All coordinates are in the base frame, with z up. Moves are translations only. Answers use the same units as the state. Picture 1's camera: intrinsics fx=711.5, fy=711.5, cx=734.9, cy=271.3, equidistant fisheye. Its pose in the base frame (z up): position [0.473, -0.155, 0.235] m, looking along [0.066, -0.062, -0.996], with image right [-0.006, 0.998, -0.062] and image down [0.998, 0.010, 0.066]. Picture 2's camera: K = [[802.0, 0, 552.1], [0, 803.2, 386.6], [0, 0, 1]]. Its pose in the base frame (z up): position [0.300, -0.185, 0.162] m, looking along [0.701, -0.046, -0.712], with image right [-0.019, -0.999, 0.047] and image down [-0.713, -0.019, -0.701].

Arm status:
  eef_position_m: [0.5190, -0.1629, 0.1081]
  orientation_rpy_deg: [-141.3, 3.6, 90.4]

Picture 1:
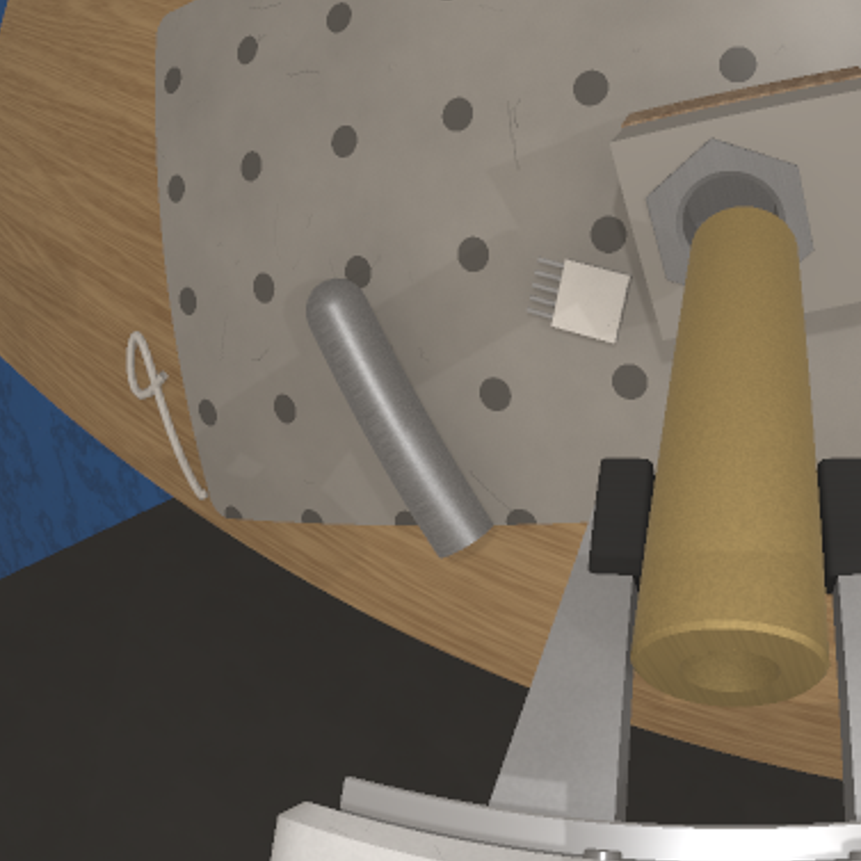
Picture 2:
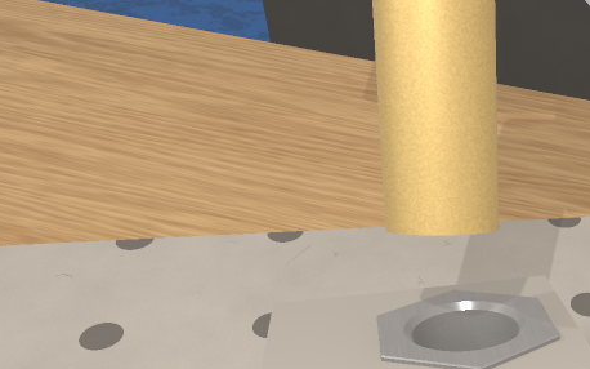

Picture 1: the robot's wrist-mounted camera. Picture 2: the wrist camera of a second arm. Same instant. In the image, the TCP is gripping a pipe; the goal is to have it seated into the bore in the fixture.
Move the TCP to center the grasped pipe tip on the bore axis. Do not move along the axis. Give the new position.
[0.5188, -0.1669, 0.1084]
